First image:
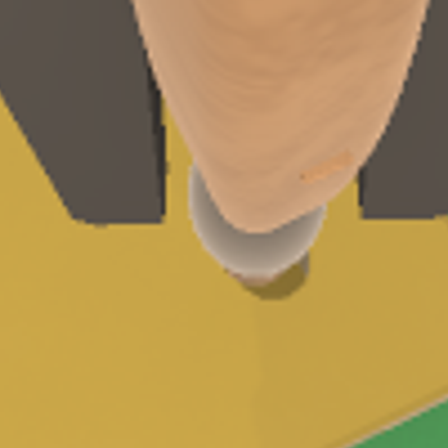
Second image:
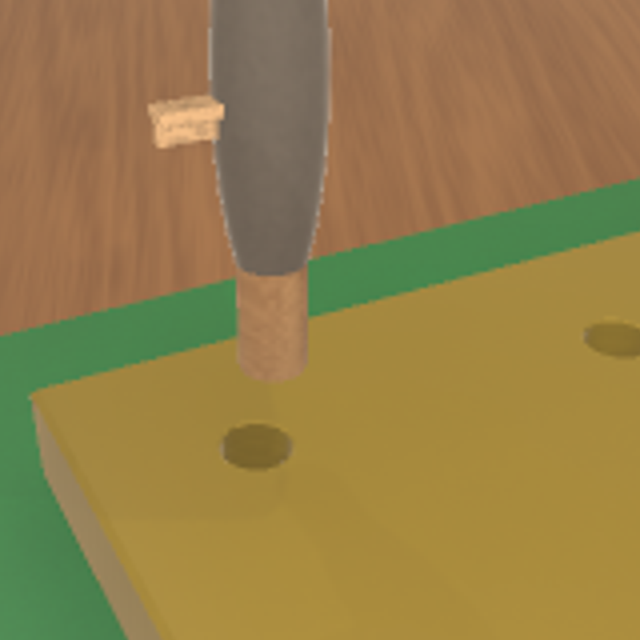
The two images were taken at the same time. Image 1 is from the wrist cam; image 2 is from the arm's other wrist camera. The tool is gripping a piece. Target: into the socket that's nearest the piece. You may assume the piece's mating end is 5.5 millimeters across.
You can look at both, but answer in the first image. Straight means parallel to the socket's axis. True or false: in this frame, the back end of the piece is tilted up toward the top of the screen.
False
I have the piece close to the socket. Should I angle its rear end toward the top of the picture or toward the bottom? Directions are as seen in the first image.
Top
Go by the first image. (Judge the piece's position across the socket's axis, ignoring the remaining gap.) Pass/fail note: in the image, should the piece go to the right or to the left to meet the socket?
To the right
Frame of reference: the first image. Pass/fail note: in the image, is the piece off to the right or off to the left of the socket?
Off to the left
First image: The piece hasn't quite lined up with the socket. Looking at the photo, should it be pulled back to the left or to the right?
It should be pulled back to the right.
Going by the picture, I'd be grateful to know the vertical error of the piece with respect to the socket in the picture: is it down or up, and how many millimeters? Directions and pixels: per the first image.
Down, 1 mm
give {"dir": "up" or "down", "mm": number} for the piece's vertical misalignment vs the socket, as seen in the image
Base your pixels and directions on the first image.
{"dir": "down", "mm": 1}
